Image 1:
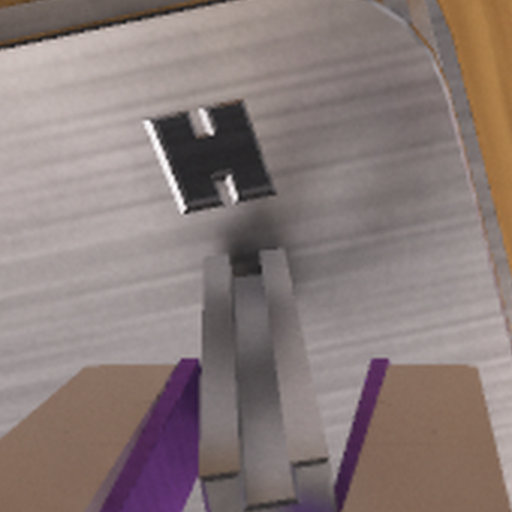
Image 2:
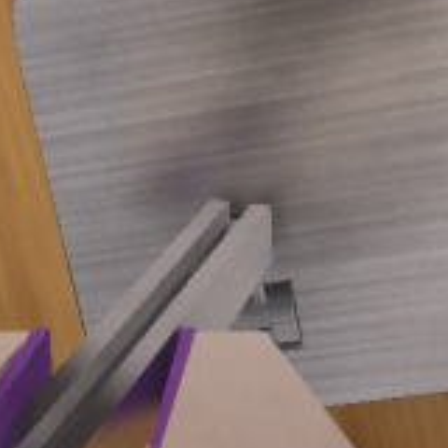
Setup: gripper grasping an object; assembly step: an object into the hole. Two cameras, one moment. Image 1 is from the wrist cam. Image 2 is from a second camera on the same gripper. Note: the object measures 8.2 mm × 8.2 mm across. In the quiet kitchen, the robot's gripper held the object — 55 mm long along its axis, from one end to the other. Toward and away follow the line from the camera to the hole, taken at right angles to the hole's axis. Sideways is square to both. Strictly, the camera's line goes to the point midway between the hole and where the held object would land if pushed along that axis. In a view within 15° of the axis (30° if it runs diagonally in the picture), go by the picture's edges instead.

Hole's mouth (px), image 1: (211, 157)
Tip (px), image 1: (250, 289)
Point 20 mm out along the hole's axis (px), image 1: (169, 234)
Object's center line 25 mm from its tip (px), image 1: (258, 368)
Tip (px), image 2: (242, 230)
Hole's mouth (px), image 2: (261, 319)
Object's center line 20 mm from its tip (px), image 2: (186, 301)
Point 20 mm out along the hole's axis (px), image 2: (242, 380)
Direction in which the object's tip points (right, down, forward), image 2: [0.30, -0.41, 0.86]
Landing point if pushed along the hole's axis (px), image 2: (245, 224)
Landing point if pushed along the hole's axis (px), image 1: (254, 277)

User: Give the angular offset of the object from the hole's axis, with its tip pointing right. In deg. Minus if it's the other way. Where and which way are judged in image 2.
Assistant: 8

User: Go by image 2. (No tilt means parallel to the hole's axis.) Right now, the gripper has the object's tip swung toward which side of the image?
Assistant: Right

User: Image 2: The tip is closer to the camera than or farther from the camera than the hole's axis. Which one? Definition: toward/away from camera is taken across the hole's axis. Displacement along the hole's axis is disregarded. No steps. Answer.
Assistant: Closer

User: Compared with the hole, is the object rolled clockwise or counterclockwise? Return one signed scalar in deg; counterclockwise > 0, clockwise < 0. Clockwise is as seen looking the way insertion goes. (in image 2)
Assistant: -10

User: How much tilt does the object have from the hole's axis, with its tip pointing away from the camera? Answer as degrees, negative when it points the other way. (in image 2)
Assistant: -12

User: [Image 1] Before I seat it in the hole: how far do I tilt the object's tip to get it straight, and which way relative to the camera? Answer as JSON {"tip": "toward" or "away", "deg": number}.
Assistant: {"tip": "toward", "deg": 13}
